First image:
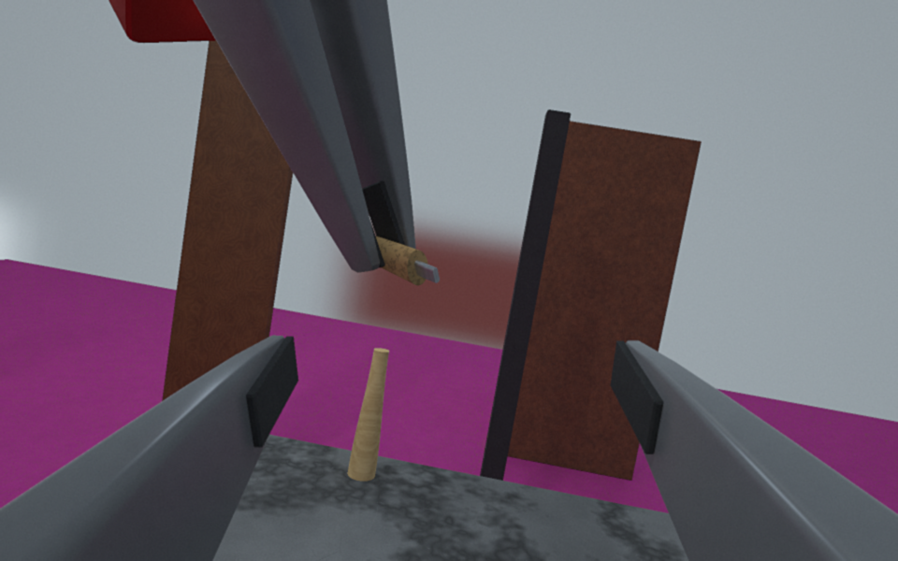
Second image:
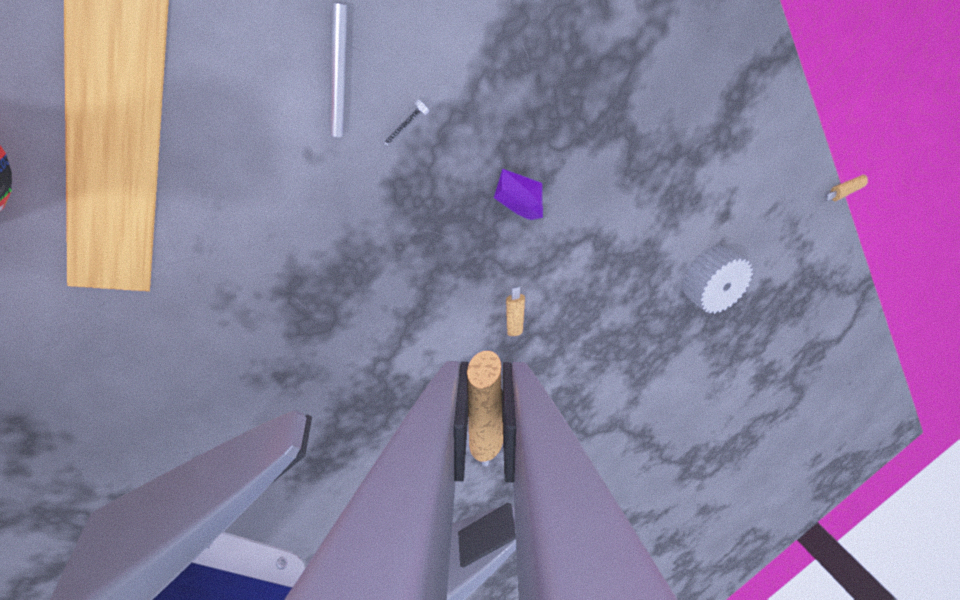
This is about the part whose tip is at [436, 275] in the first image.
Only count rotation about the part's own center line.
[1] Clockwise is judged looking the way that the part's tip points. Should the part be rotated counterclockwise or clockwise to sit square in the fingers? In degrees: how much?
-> Counterclockwise, 11°
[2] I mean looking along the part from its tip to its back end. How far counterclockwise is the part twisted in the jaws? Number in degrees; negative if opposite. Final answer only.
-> 11
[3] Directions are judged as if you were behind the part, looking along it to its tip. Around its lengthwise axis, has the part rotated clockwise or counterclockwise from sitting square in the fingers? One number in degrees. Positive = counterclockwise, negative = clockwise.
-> -11
